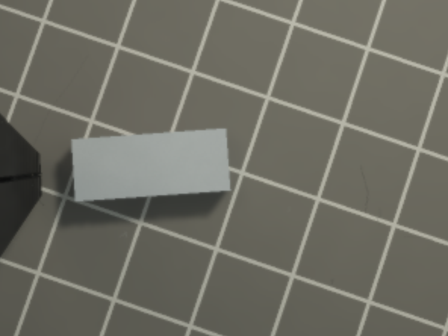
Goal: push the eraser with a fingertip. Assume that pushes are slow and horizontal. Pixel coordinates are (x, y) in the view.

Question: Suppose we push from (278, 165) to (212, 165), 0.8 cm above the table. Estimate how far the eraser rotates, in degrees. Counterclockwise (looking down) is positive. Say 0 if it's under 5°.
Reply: 0
